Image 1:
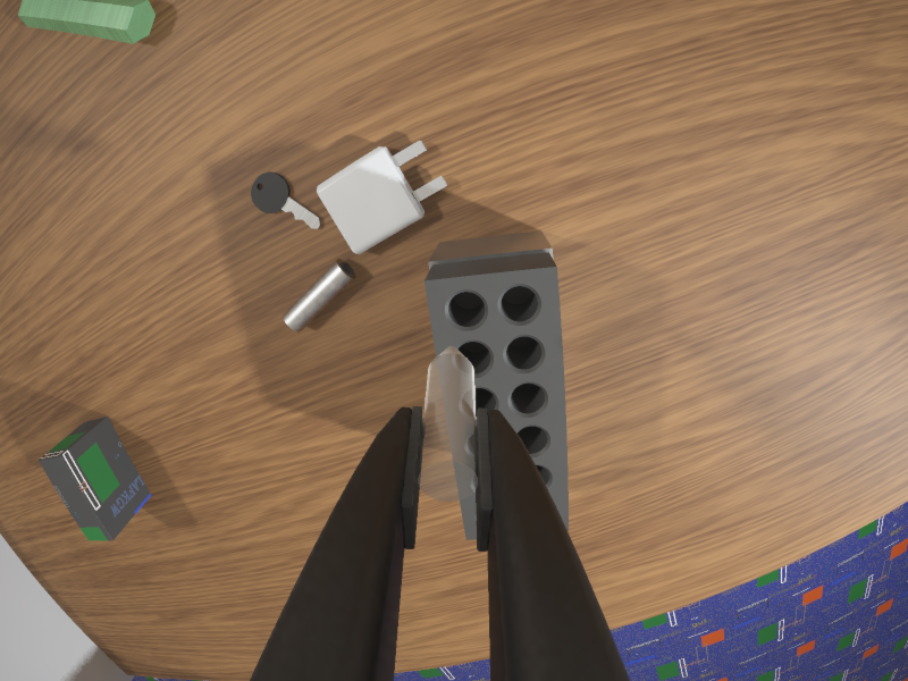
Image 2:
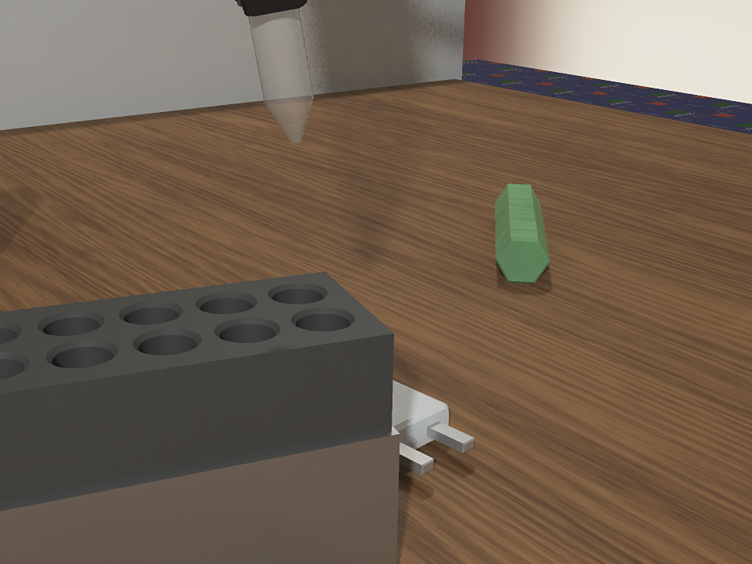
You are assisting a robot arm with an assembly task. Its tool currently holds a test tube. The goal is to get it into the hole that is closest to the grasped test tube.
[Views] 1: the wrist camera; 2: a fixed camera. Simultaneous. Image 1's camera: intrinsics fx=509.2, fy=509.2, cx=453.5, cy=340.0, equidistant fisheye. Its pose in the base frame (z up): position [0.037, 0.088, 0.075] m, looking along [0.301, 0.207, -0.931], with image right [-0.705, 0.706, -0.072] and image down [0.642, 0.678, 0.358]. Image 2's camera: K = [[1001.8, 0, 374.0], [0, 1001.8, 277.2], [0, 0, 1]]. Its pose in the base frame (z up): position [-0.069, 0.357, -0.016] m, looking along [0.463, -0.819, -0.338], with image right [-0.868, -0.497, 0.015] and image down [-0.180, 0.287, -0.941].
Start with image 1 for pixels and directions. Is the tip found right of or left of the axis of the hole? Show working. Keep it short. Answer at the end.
Tip at (451, 350), hole at (466, 310)
Gap along the axis ≈ 45.0 mm
Pushed straight in, it lands at (460, 308)
Its miss has a component of 6.6 px left
Scale that way ≈ 2.47 px/mm
Offset = 6.6 / 2.47 = 2.7 mm
=> left
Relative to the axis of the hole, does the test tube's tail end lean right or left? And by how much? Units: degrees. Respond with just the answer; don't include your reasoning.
right, 5 degrees
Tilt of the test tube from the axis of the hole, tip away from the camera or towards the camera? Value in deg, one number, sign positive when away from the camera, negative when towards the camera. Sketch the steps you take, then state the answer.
Tip at (451, 350)
50 mm back along its center line: (448, 459)
If it were straight, that would be at (435, 431)
The difference has a component of 27.8 px away from the camera
At about 3.48 px/mm, that's 27.8 / 3.48 = 8.0 mm
Its tail end leans asin(8.0 / 50) = 9° that way, so its tip points towards the camera
=> -9
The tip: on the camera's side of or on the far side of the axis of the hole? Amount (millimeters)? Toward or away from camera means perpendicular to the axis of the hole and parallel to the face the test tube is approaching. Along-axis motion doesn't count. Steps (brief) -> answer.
Image 1: tip at (451, 350), hole at (466, 310)
Image 2: tip at (296, 141), hole at (297, 293)
Let g be the gap along the axis, d the offset away from image 1's camera, and s the offset to the right in image 1
s ≈ -2.7 mm
In image 1 it looks 13.5 mm out along the axis: 0.31 g + 0.95 d + 0.02 s = 13.5
In image 2 it looks 43.1 mm out along the axis: 0.94 g - 0.01 d - 0.35 s = 43.1
Solving: g = 44.8 mm, d = -0.4 mm
=> camera's side, 0.4 mm
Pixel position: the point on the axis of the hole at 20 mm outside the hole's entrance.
(463, 327)
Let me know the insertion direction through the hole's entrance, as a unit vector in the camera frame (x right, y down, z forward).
[0.07, -0.36, 0.93]
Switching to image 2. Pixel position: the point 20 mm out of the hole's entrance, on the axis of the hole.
(297, 228)
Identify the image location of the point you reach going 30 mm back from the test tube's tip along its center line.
(278, 35)
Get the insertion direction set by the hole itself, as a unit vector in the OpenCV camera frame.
[-0.01, 0.94, 0.34]
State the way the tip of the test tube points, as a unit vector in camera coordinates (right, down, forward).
[0.14, 0.89, 0.43]
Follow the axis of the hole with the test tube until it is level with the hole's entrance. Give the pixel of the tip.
(298, 290)
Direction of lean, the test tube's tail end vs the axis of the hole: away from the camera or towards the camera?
towards
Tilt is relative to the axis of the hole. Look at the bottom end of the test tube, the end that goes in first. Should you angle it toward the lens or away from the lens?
toward
